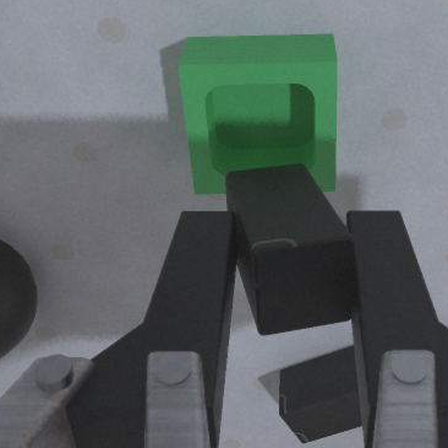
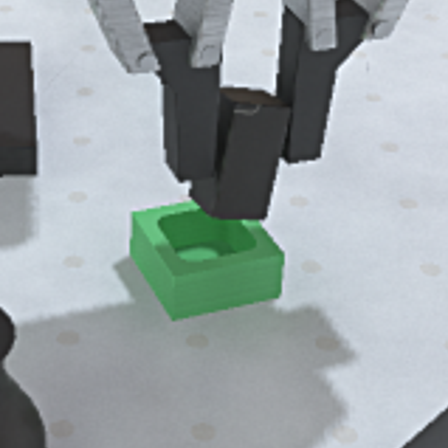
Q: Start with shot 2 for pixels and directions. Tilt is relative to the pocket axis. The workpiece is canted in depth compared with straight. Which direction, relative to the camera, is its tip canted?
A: Toward the camera
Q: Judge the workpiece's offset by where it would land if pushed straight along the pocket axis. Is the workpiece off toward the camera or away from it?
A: toward
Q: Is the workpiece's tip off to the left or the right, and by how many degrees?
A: The left, 8°
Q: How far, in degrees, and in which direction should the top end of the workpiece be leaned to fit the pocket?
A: 8° to the left
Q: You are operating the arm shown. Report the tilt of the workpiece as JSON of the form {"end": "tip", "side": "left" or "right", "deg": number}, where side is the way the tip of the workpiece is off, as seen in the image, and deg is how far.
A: {"end": "tip", "side": "left", "deg": 8}
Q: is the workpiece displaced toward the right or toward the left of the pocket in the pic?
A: toward the right
